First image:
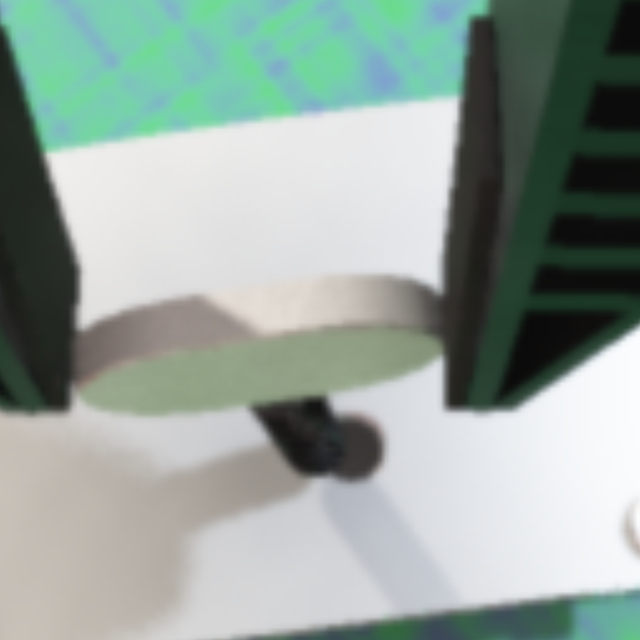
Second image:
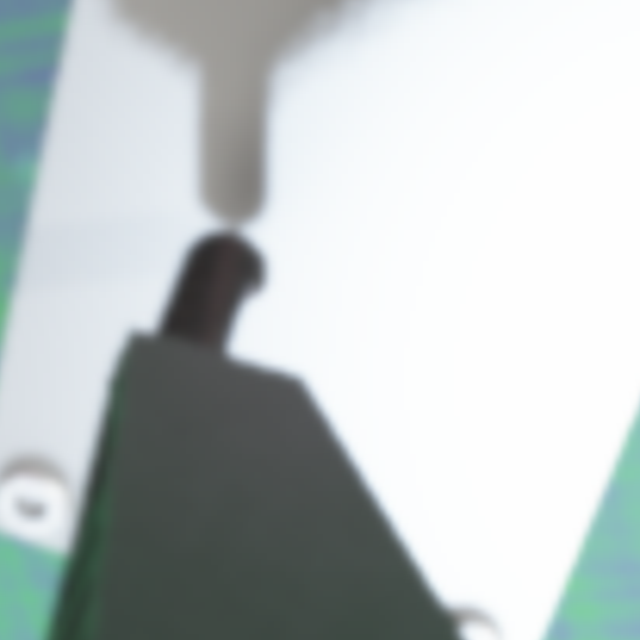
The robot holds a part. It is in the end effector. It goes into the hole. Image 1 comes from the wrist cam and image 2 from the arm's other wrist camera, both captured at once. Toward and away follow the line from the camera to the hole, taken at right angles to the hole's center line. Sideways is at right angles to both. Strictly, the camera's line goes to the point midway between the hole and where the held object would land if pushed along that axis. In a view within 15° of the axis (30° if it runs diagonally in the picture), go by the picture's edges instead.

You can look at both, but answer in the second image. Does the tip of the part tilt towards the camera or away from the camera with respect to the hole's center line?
Away
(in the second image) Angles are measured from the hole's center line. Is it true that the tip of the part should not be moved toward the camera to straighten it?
No
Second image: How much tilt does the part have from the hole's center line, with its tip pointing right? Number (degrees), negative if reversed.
-3
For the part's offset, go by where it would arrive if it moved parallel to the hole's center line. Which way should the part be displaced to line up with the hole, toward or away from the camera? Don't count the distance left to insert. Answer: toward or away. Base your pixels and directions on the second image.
away
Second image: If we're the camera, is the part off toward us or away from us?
toward us
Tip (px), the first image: (316, 448)
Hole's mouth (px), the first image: (351, 447)
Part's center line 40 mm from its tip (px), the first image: (253, 340)
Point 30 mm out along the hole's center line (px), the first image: (353, 394)
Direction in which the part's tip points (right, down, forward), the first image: [0.09, 0.06, 0.99]
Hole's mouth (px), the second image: (227, 267)
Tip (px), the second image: (220, 262)
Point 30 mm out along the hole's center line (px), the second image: (125, 490)
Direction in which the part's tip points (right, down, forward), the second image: [0.17, -0.48, 0.86]
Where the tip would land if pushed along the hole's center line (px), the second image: (234, 232)
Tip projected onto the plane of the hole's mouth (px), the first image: (317, 454)
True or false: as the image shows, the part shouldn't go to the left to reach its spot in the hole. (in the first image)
True
